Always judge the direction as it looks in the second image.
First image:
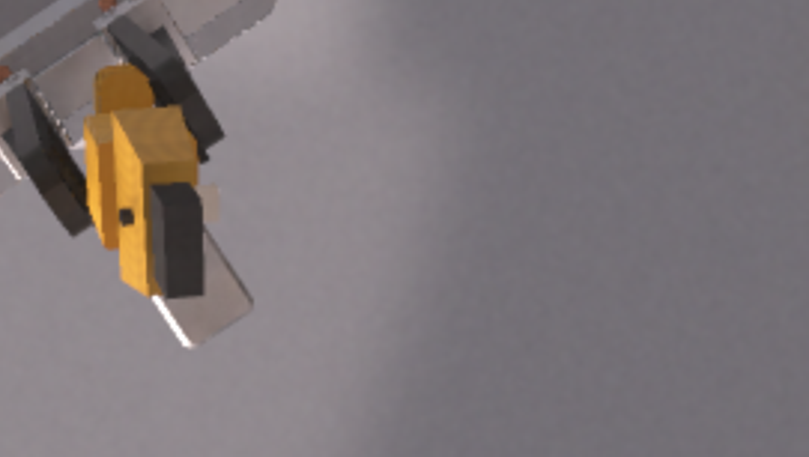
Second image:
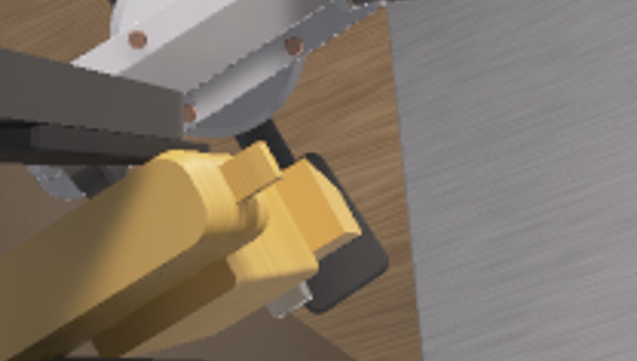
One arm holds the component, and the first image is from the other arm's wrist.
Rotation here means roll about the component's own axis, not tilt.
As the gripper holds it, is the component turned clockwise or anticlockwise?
Anticlockwise
